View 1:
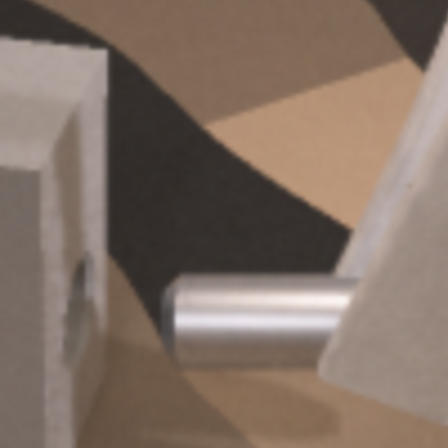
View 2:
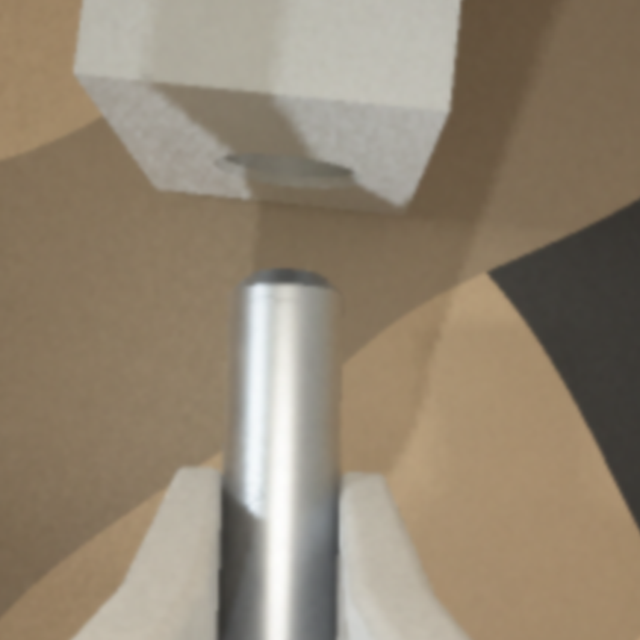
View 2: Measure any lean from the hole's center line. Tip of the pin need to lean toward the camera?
Yes

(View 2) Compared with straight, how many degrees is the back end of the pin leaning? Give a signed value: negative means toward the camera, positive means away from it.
-6°

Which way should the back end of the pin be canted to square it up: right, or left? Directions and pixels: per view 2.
It should be canted left.

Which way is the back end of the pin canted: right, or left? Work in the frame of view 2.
It's canted right.

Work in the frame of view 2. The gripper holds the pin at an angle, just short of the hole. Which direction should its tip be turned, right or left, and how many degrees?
Right, 5 degrees

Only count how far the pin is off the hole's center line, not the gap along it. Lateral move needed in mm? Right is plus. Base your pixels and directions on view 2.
-1 mm

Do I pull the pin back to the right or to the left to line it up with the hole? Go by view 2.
left
